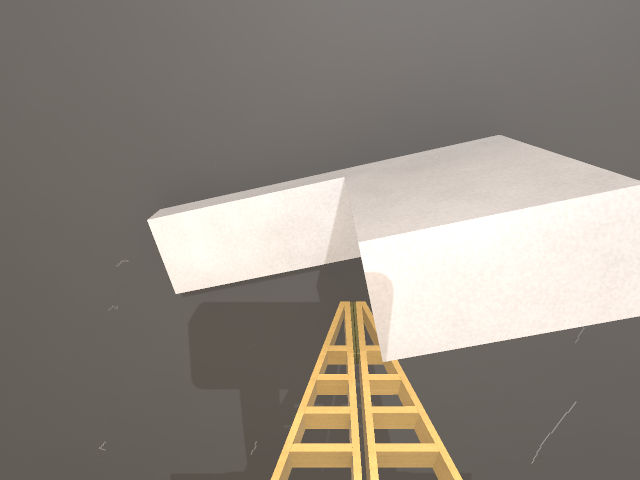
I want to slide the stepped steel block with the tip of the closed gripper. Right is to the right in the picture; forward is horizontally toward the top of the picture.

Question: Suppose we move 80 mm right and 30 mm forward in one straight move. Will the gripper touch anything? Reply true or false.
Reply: false
